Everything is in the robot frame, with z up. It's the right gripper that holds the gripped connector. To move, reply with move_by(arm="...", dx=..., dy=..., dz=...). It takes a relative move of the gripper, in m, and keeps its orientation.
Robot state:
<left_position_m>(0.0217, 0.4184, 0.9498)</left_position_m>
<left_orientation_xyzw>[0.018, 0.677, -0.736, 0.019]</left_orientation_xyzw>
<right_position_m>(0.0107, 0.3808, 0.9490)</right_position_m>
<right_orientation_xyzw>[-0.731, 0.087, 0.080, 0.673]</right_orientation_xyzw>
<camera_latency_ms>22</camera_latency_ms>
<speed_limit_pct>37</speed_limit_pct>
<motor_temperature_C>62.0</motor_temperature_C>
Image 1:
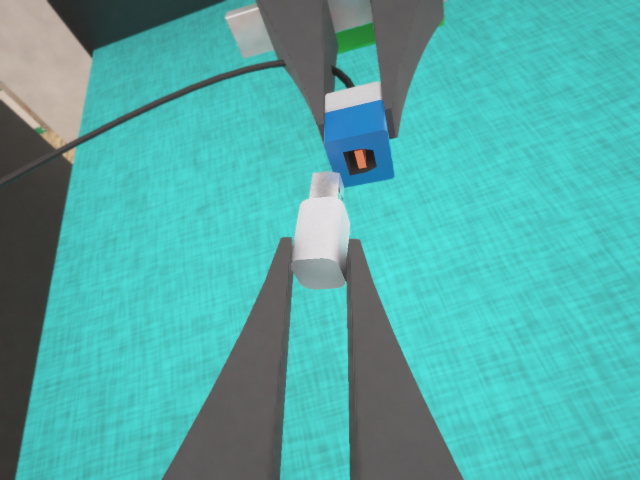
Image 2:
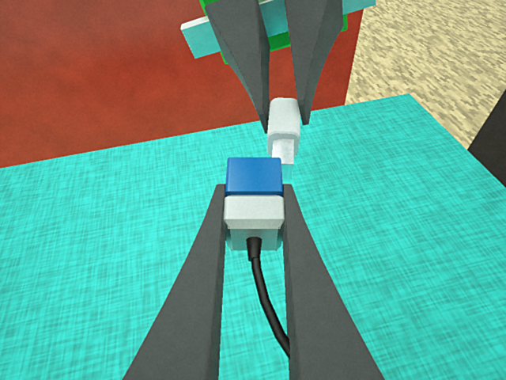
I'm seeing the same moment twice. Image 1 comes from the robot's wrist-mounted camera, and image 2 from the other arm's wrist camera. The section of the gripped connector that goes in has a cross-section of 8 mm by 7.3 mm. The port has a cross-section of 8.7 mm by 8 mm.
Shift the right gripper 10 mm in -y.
move_by(arm="right", dx=0.0000, dy=-0.0100, dz=0.0000)
